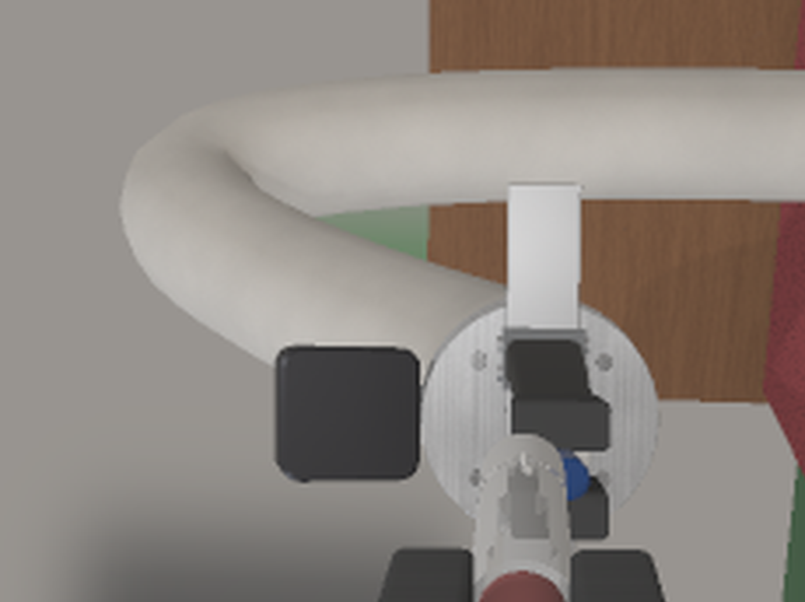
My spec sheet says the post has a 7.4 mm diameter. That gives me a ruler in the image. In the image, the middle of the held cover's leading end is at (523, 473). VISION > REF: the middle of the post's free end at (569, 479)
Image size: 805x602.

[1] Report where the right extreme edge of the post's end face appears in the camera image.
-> (587, 479)

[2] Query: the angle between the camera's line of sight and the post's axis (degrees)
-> 6°

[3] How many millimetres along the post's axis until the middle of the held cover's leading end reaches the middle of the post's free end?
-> Can't tell exactly from nearly end-on: roughly 0 to 11 mm. A side view would help.

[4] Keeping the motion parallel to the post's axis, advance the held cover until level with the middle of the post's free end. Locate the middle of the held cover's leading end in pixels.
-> (522, 469)

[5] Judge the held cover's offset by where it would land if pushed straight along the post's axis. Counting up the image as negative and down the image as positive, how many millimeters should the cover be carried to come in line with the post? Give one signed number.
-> +1.6 mm

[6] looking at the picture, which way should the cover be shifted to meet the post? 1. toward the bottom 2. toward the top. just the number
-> 1

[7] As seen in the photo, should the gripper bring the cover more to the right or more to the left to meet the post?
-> It should bring it more to the right.

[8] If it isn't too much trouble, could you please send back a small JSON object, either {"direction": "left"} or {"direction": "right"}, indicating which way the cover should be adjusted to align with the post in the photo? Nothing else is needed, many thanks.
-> {"direction": "right"}

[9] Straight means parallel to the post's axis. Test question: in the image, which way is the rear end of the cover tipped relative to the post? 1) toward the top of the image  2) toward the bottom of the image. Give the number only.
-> 2

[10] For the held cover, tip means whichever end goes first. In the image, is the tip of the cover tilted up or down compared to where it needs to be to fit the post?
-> up

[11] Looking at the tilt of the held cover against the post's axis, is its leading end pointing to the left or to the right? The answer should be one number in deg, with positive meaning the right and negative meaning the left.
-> +1
